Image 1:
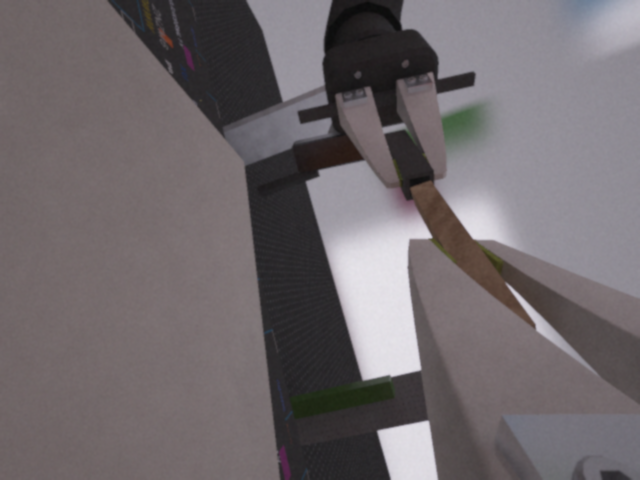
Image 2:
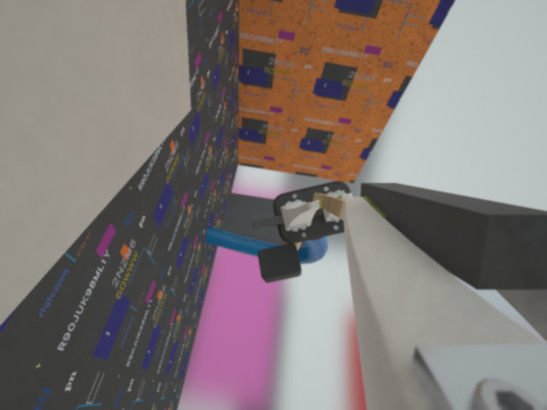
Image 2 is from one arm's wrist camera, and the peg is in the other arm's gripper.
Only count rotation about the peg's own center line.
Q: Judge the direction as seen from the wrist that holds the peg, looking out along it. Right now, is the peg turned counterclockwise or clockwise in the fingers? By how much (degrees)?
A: 23.3° counterclockwise
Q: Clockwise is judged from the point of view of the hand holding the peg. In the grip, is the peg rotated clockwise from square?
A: no
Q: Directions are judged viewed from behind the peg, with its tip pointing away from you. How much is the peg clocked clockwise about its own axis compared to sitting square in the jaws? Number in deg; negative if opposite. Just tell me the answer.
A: -23.3
